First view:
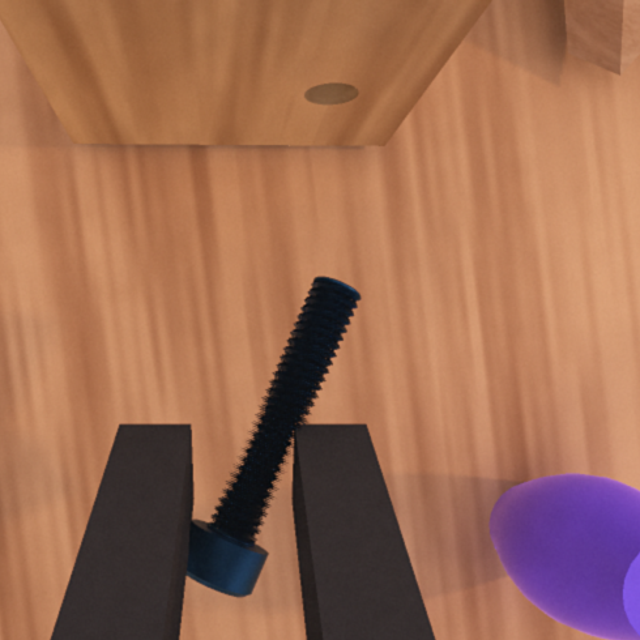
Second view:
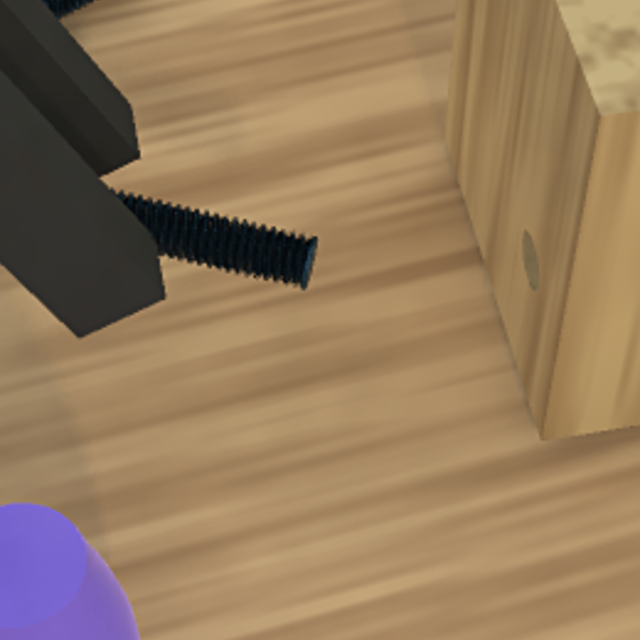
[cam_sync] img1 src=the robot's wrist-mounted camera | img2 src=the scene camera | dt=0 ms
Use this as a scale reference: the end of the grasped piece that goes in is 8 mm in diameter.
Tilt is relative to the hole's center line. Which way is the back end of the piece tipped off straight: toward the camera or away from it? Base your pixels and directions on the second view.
The back end is tipped away from the camera.
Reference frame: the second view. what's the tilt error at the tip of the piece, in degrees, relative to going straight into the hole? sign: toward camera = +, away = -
+12°
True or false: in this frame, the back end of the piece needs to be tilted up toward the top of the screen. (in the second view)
False
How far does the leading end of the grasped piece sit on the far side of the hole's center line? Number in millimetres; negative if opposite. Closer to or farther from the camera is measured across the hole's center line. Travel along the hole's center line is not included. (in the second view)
-5
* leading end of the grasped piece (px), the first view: (337, 287)
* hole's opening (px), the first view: (331, 94)
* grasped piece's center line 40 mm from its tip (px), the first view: (231, 532)
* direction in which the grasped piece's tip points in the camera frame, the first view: [0.40, -0.91, 0.07]
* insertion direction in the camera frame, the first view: [-0.01, -1.00, -0.02]
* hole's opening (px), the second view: (530, 261)
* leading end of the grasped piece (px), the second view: (311, 263)
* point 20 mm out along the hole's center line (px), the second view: (392, 282)
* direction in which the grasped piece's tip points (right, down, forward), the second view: [0.97, 0.22, -0.08]
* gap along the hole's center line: 32 mm
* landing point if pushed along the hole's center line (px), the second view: (534, 230)
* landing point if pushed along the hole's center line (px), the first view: (337, 76)
